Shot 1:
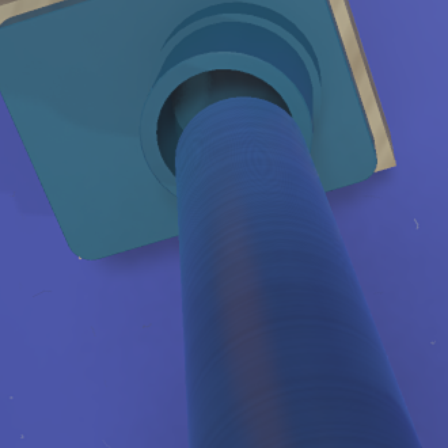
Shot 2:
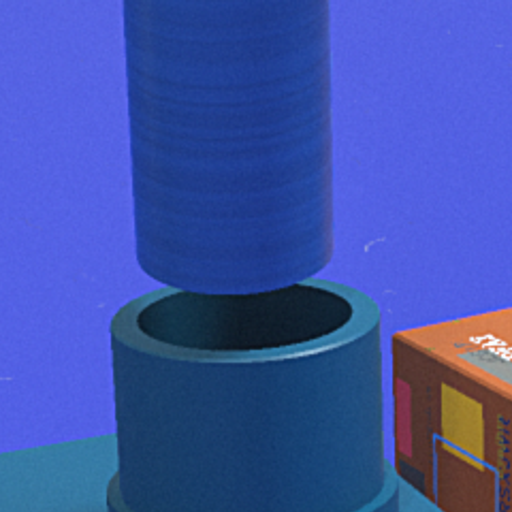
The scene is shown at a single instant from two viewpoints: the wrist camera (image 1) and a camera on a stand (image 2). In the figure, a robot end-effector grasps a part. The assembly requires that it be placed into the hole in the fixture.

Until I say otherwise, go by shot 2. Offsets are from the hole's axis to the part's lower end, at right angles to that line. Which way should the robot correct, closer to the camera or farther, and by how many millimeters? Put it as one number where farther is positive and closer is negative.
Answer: +4.3 mm

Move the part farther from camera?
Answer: Yes

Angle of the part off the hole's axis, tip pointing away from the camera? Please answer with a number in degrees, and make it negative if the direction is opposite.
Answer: +9

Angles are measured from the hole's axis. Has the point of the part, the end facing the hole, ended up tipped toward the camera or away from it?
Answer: Away from it

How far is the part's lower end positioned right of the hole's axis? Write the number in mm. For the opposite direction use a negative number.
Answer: -0.9

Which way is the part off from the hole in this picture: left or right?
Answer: left

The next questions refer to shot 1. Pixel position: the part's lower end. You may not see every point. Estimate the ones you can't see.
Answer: (241, 159)

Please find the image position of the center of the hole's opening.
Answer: (226, 135)

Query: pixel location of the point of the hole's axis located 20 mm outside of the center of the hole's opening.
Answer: (217, 171)

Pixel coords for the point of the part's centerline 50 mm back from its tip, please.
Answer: (265, 273)

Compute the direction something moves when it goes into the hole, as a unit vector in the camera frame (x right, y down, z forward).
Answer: [-0.02, -0.31, 0.95]

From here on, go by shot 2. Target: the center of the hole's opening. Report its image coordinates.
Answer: (244, 315)

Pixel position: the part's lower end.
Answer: (235, 250)

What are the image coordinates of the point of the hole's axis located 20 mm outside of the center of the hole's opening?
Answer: (238, 179)

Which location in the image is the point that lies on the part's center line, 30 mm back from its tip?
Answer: (227, 49)

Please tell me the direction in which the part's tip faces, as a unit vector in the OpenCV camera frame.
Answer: [0.06, 0.84, 0.54]

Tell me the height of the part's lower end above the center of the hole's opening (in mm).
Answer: 11.1 mm

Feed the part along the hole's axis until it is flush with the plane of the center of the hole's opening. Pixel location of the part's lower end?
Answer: (238, 325)

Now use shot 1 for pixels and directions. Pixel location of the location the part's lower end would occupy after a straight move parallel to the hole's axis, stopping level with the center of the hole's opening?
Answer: (245, 139)

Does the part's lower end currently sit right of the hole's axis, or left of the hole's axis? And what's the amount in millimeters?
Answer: right, 4.4 mm

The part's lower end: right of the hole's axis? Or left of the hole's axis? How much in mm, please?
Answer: right, 4.4 mm
